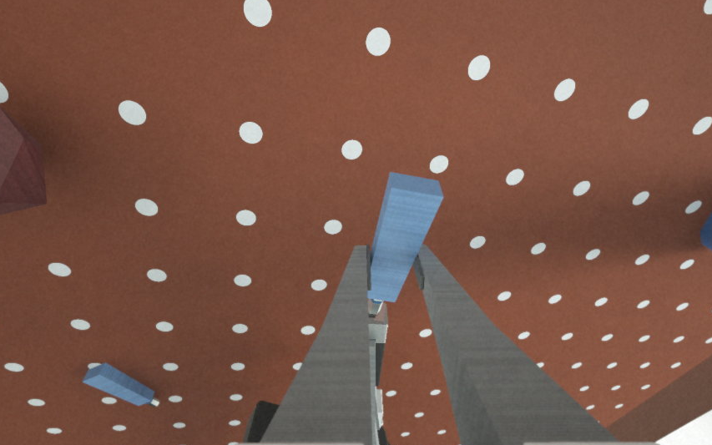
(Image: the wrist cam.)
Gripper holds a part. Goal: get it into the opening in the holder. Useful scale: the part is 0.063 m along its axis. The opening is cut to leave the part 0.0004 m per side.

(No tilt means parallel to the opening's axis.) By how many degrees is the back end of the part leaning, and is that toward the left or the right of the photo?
8.1°, toward the right.
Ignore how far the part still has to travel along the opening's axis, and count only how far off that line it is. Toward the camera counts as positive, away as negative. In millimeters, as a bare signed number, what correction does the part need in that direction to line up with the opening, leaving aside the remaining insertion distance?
-10
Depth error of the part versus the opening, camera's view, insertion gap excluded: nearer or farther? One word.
nearer
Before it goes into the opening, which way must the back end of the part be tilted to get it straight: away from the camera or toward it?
The back end must be tilted 8.1° away from the camera.
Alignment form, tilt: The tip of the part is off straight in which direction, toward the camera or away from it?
The tip is off straight by 8.1° away from the camera.
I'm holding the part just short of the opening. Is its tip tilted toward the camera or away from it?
Away from the camera.
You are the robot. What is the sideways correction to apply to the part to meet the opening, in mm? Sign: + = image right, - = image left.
-1 mm
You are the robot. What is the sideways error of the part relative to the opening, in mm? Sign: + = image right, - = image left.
+1 mm
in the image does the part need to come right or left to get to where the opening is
left
